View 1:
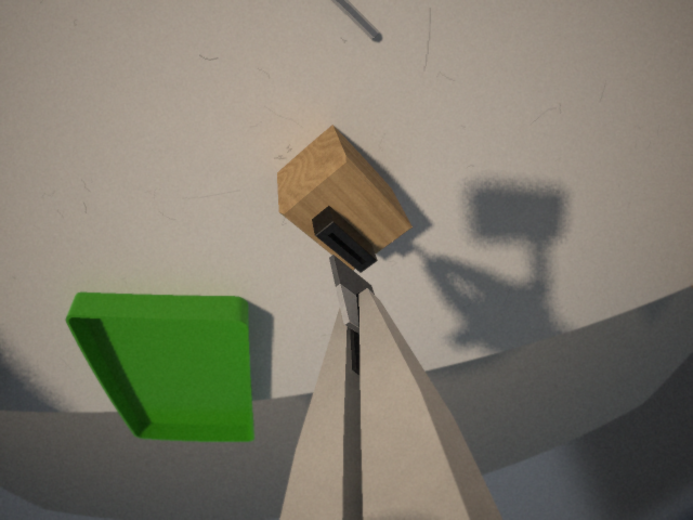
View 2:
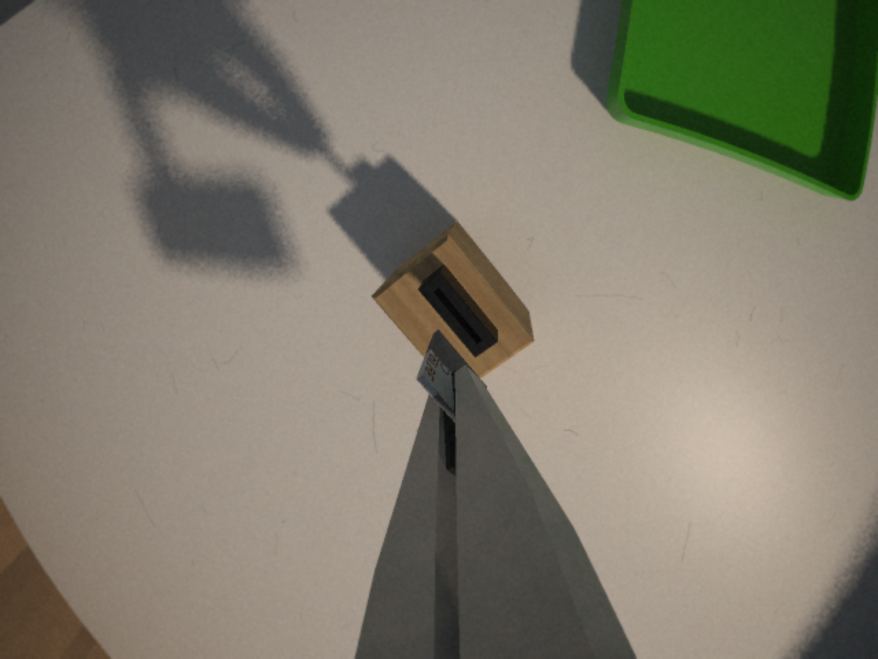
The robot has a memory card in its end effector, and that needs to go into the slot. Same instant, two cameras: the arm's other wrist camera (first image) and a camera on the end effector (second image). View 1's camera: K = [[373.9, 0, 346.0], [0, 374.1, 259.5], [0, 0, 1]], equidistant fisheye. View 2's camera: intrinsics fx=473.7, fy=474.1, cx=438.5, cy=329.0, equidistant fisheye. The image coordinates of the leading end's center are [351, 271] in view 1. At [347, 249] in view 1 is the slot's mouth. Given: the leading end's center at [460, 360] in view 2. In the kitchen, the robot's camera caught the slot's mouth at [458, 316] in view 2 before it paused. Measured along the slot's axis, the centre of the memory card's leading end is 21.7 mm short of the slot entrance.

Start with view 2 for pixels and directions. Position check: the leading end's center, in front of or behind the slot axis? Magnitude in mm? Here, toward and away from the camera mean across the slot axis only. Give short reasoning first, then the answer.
View 2: leading end at [460, 360], slot at [458, 316]
View 1: leading end at [351, 271], slot at [347, 249]
Let g be the gap along the axis, d the offset away from view 2's camera, and s the offset to the right in view 2
s ≈ 4.0 mm
In view 2 it looks 12.8 mm out along the axis: 0.33 g + 0.94 d - 0.03 s = 12.8
In view 1 it looks 8.7 mm out along the axis: 0.65 g - 0.69 d - 0.31 s = 8.7
Solving: g = 21.8 mm, d = 6.1 mm
Answer: 6.1 mm behind
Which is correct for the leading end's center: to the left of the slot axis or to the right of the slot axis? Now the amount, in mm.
4.0 mm right
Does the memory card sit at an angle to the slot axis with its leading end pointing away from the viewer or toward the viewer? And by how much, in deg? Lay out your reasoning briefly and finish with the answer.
If it were straight, the memory card would be seen about 24° from end-on
It's seen about 24° from end-on
Its back end leans 24 - 24 = 0°
Answer: 0°
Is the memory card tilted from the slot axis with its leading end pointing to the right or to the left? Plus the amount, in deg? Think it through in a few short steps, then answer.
Leading end at [460, 360]
30 mm back along its center line: [451, 408]
If it were straight, that would be at [451, 408]
The difference has a component of 0.0 px to the left
At about 3.97 px/mm, that's 0.0 / 3.97 = 0.0 mm
Its back end leans asin(0.0 / 30) = 0° that way
Answer: 0°
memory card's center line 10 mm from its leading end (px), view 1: [356, 290]
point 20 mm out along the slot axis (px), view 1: [356, 280]
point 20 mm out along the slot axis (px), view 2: [452, 337]
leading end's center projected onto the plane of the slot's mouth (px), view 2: [465, 334]
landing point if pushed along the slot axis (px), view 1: [341, 237]
